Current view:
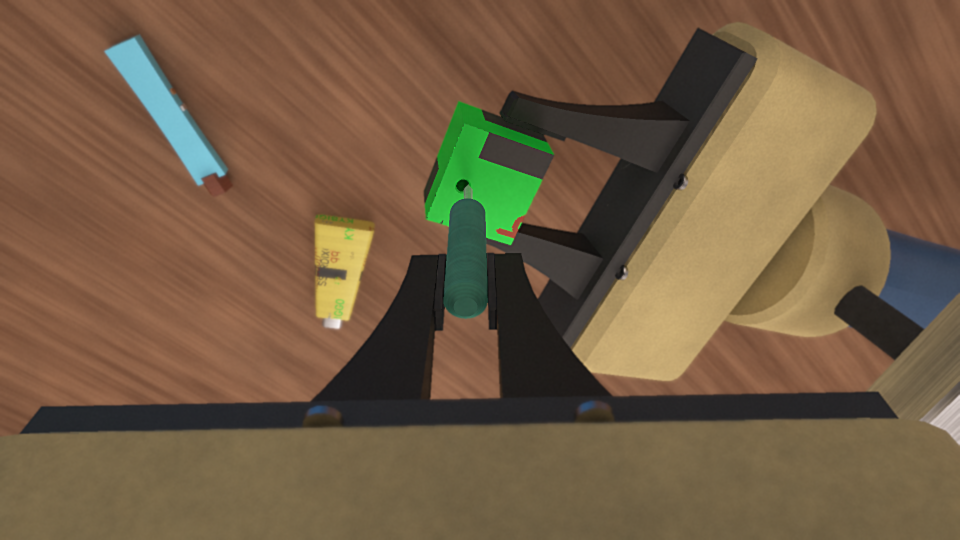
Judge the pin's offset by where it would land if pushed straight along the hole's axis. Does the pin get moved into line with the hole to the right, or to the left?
left
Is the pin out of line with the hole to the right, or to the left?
right
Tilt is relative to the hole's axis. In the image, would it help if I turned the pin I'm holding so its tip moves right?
No
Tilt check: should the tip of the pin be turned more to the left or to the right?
left
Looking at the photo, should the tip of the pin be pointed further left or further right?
It should be pointed further left.
